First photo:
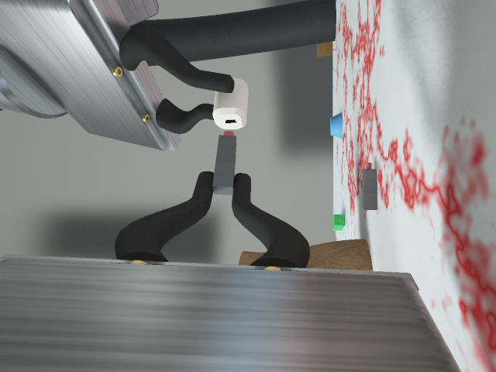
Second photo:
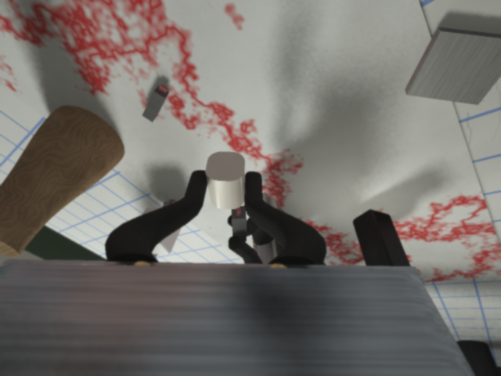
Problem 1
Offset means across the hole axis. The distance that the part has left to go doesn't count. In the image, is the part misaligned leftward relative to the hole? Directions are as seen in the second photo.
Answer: No
